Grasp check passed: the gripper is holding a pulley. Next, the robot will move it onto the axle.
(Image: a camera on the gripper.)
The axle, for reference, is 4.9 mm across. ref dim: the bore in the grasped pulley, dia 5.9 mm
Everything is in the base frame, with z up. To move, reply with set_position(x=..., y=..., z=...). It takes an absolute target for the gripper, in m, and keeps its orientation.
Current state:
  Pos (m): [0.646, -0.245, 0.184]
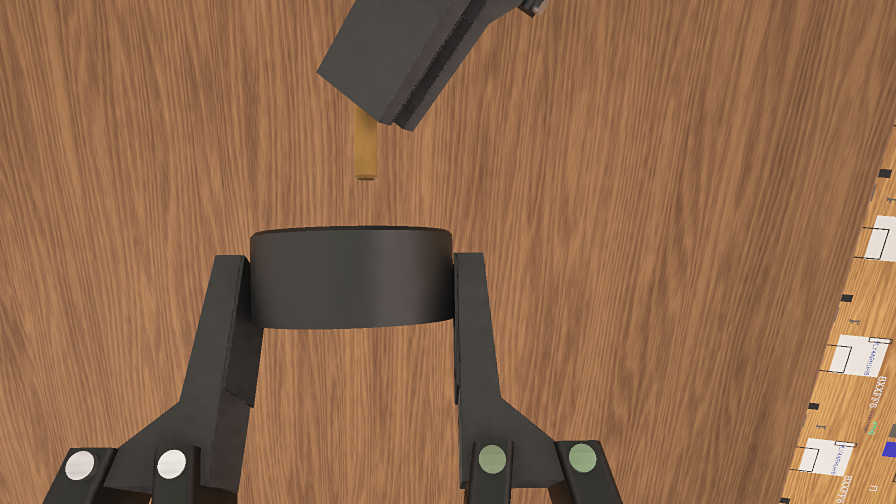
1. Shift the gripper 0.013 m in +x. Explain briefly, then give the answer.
Now at [0.646, -0.245, 0.184]
Move by [0.013, 0.000, 0.000]
x: 0.646 + 0.013 = 0.659
y: -0.245 + 0.000 = -0.245
z: 0.184 + 0.000 = 0.184
=> set_position(x=0.659, y=-0.245, z=0.184)
